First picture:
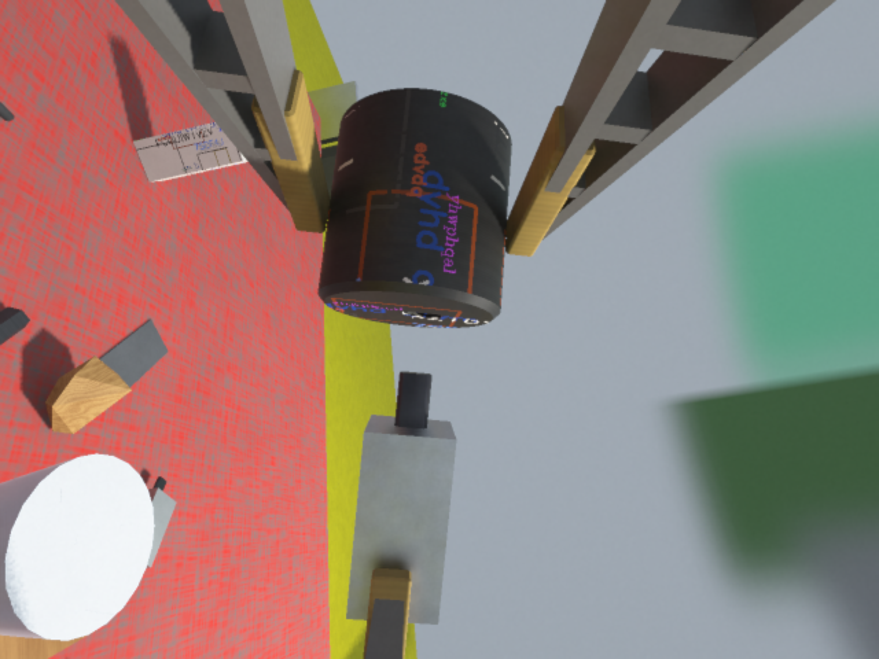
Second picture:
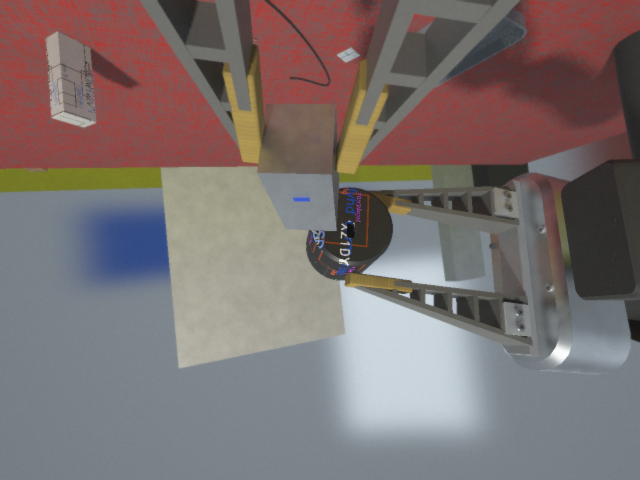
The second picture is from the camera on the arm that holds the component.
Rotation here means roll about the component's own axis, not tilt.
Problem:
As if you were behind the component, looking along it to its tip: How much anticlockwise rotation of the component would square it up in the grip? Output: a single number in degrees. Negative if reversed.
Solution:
0.0
